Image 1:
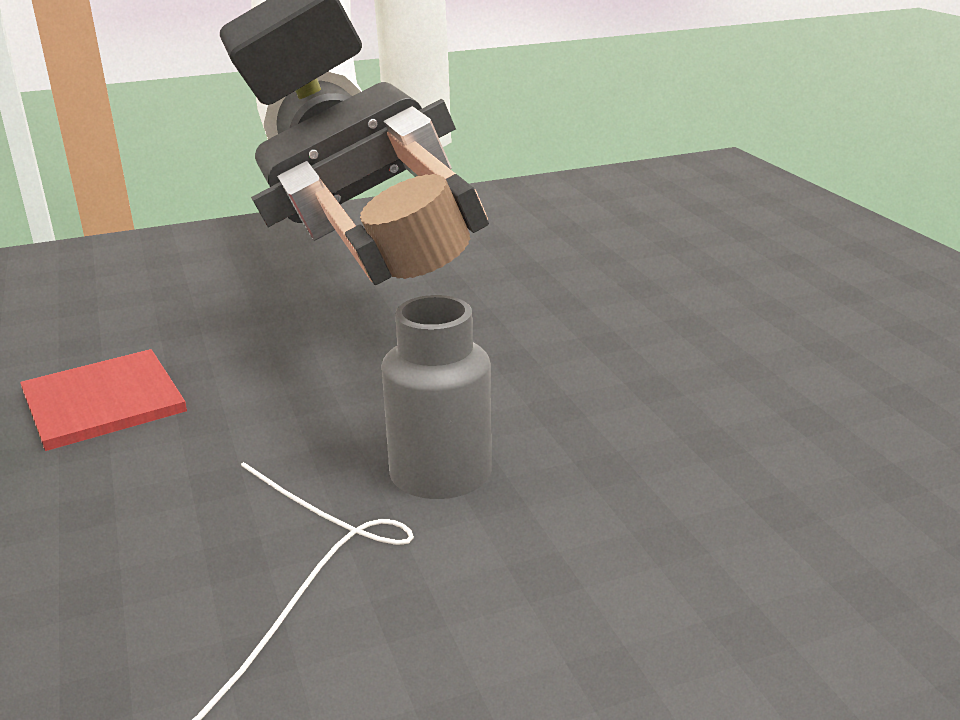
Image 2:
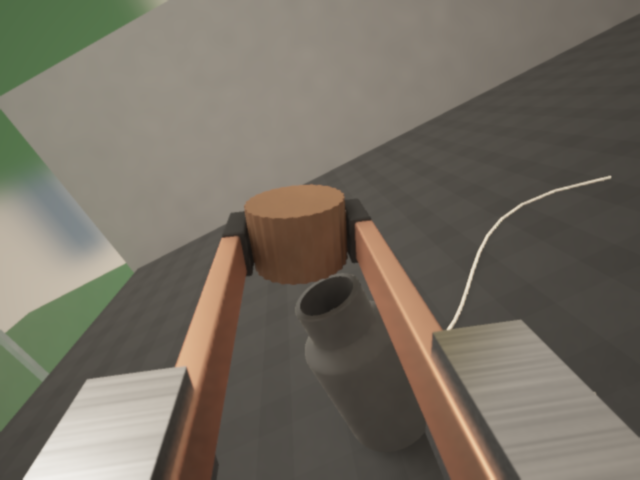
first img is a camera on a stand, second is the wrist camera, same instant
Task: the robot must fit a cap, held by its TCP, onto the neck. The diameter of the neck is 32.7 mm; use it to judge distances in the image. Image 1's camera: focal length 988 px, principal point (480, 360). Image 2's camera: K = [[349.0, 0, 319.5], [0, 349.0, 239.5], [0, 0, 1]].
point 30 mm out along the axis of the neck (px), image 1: (430, 244)

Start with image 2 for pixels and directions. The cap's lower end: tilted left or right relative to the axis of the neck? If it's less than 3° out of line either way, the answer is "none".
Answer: left

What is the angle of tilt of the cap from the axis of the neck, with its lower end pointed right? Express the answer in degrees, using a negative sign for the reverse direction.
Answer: -20
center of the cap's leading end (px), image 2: (301, 259)
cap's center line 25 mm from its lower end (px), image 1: (403, 201)
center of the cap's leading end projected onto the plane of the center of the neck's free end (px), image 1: (430, 304)
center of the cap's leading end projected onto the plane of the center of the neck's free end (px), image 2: (326, 303)

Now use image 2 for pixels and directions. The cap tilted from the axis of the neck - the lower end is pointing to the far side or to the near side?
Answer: far side

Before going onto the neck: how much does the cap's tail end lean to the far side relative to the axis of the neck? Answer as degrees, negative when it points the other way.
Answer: -6

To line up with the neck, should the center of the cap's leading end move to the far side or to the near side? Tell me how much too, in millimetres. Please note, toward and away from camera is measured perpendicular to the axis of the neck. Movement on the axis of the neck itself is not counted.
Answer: far side, 6.2 mm

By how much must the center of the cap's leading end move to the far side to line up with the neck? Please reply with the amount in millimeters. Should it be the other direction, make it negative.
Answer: 6.2
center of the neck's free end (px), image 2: (326, 294)
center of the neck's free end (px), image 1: (433, 310)
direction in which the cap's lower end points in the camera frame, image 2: [0.08, 0.90, 0.43]
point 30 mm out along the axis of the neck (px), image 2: (295, 241)
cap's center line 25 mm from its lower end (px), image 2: (294, 202)
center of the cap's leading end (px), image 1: (428, 252)

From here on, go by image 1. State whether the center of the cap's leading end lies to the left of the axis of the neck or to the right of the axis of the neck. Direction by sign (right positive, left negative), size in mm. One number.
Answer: -1.2

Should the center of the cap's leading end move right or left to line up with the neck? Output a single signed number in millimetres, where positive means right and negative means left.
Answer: 1.2
